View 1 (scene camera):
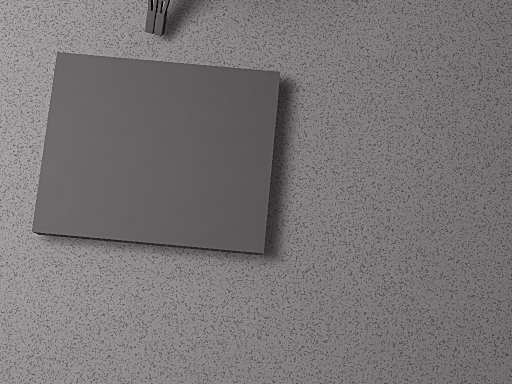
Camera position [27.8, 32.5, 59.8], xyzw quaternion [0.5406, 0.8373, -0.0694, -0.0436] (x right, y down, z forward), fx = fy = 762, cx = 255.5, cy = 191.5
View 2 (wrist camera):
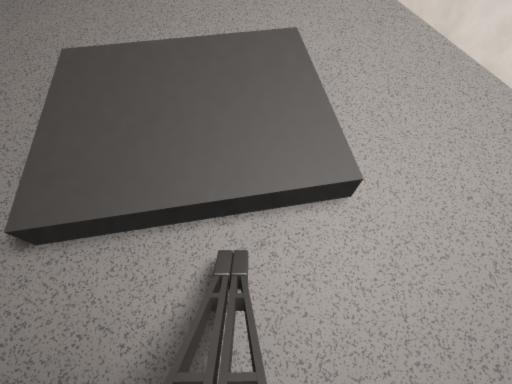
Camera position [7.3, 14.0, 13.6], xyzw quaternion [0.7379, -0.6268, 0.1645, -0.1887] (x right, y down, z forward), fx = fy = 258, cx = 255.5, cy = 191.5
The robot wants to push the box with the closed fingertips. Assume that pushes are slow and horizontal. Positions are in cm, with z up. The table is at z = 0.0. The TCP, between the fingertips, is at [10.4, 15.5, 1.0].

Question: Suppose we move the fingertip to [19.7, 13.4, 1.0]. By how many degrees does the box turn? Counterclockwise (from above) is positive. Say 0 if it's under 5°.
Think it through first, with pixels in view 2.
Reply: The push goes from [233, 257] to [293, 121].
In view 2, it goes mostly up.
The center of mass is at [191, 115].
The push's line passes right of the center of mass.
Pushing up, right of the center of mass, turns it counterclockwise.
Answer: 27

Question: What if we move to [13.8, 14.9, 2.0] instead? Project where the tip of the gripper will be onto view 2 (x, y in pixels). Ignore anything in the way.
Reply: [256, 189]

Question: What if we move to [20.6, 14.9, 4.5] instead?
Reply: [277, 62]
